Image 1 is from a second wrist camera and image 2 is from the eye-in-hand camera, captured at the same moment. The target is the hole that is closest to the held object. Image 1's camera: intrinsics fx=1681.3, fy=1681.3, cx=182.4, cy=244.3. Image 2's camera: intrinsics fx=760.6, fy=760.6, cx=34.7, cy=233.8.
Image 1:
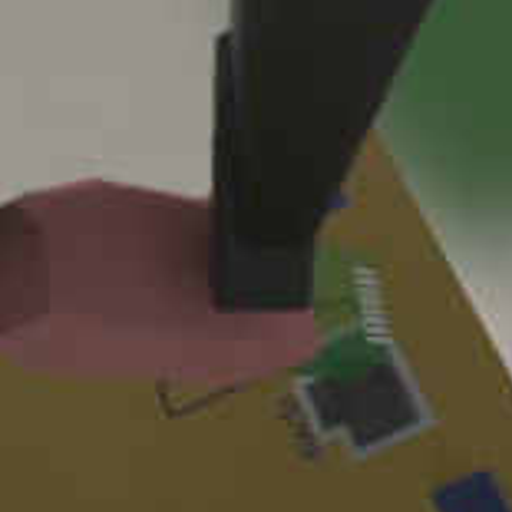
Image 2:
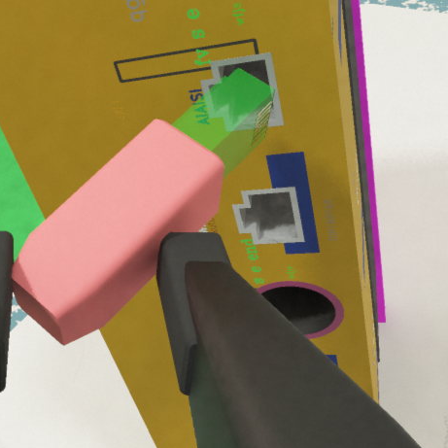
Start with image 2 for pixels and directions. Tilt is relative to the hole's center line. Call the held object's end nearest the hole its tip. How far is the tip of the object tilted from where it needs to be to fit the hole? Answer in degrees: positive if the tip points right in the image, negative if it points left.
+33°

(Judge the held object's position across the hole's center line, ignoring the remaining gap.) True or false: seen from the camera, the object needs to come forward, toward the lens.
False

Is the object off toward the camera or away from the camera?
toward the camera

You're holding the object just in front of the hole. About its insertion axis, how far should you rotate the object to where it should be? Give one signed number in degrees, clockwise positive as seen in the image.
-20°

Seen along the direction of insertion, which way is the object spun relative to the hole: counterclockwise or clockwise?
It's spun clockwise.

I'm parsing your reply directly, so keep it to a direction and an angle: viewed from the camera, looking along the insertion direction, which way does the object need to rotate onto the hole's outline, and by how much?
counterclockwise 20°

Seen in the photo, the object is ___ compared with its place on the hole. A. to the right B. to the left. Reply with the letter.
A

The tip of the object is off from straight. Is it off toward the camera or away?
toward

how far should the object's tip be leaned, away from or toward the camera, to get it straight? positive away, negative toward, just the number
+12°

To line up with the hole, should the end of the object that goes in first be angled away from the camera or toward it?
away
